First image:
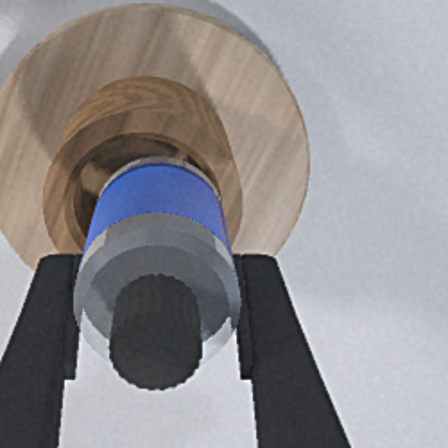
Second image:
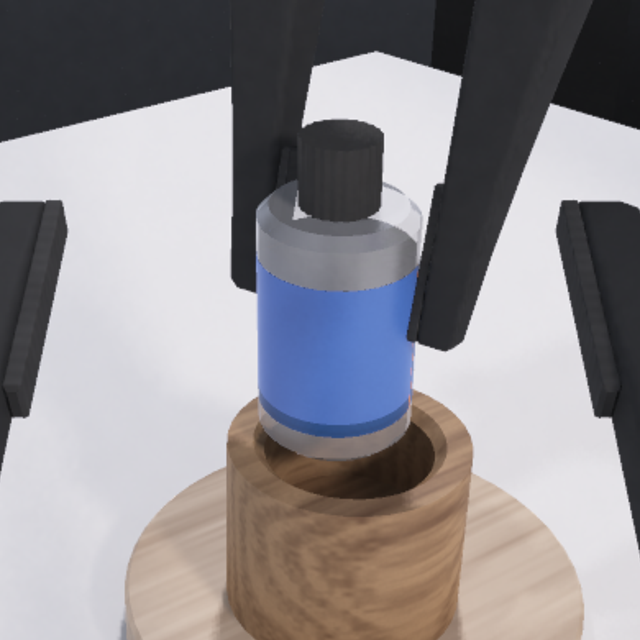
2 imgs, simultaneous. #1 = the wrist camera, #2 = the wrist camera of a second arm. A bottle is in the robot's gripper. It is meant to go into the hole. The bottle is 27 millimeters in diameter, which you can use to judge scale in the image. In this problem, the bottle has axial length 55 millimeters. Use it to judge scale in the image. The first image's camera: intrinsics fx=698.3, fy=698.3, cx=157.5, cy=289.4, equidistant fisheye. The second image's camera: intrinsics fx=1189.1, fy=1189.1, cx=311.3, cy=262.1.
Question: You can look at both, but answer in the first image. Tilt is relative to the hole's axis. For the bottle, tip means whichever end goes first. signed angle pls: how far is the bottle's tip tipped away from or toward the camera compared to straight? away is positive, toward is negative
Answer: +3.1°
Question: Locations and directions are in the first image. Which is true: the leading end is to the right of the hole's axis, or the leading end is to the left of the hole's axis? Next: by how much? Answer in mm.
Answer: Right, 4 mm
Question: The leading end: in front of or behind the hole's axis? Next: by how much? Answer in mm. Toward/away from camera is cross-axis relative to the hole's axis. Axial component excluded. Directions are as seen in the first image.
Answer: 0 mm
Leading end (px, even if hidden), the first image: [159, 214]
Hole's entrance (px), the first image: [142, 208]
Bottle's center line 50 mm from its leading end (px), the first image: [156, 334]
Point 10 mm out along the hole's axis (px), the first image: [141, 227]
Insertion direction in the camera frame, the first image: [0.00, -0.50, 0.86]
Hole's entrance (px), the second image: [350, 440]
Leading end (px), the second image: [334, 421]
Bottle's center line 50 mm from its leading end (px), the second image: [340, 163]
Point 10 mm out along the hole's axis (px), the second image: [352, 392]
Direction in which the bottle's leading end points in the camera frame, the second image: [-0.01, 0.88, 0.48]
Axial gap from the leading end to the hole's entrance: 2 mm
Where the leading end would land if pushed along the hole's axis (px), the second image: [333, 432]
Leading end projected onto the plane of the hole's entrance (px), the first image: [159, 210]
